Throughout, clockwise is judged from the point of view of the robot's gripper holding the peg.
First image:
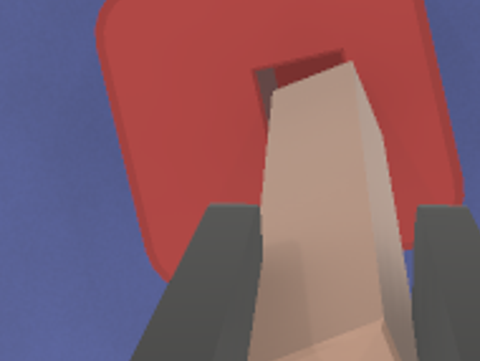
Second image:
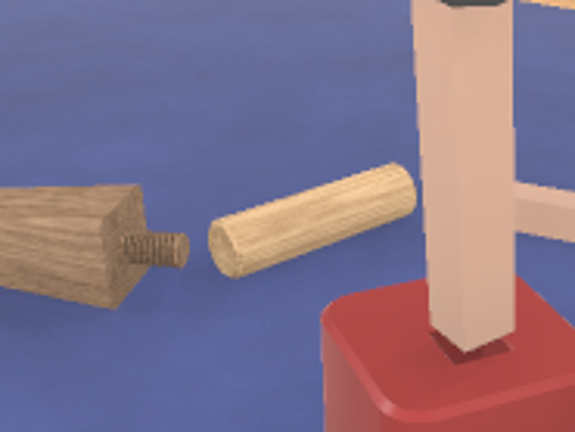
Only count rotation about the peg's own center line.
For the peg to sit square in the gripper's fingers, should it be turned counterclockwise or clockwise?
Clockwise
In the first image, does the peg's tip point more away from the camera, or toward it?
Away
